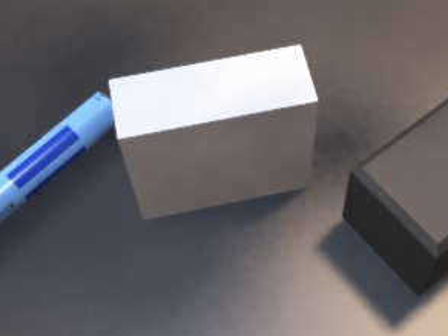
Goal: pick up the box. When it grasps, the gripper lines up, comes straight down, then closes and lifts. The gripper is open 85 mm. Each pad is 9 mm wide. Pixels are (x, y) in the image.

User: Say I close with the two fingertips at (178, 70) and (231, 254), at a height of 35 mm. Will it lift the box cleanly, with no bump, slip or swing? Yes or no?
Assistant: Yes
